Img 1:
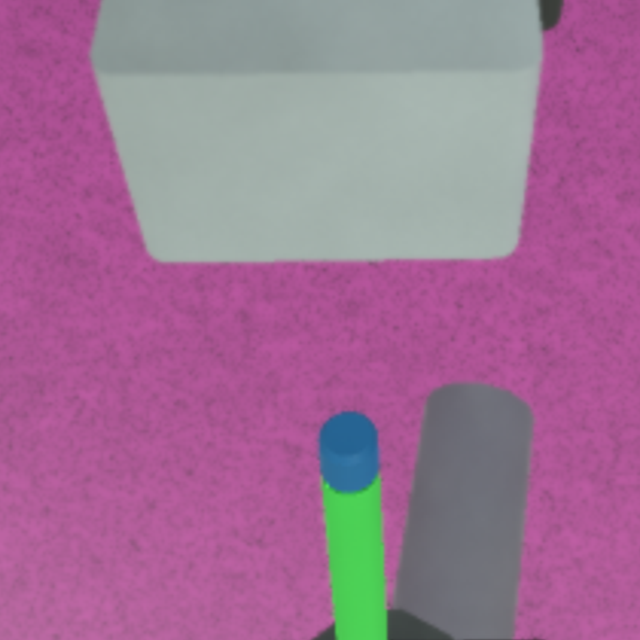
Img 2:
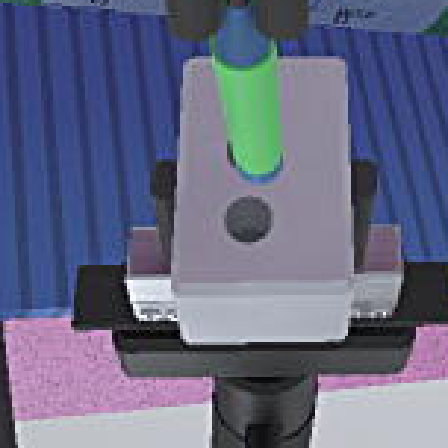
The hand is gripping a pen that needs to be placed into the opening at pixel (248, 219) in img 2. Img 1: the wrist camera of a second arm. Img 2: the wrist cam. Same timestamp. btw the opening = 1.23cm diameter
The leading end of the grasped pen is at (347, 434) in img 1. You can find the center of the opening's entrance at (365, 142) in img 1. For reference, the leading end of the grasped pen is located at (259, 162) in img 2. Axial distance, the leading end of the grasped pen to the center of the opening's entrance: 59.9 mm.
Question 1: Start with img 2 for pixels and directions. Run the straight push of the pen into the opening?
Not yet. Swing the pen's back end 11 degrees away from the camera, pivoting on its leading end. Shift the pen 3.1 mm left and 13.7 mm away from the camera. Then slide it straight in.
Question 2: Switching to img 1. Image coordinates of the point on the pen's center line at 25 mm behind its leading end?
(353, 522)
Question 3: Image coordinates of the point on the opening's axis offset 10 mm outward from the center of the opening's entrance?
(367, 184)
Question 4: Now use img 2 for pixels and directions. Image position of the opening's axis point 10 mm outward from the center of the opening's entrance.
(247, 202)
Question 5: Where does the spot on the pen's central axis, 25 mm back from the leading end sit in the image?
(254, 127)
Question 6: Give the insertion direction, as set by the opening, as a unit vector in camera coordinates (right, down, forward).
[-0.04, 0.59, 0.81]
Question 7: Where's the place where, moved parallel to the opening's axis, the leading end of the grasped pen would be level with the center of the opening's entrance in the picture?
(264, 271)
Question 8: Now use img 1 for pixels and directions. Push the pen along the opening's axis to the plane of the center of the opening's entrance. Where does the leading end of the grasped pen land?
(331, 234)
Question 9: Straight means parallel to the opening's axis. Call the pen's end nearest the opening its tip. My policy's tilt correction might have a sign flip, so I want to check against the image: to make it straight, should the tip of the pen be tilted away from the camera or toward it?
The tip should be tilted toward the camera.
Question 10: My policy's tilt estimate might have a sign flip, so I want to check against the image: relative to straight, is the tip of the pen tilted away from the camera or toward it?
The tip is tilted away from the camera.
